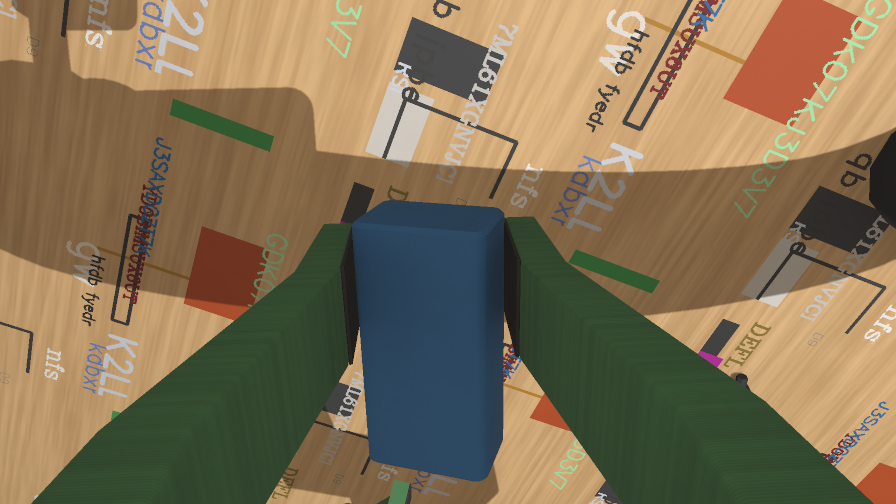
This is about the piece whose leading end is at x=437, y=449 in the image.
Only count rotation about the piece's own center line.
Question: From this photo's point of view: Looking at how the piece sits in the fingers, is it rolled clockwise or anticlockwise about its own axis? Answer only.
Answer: Clockwise

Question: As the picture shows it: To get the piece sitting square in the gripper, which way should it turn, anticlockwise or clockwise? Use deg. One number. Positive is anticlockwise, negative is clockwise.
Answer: 20
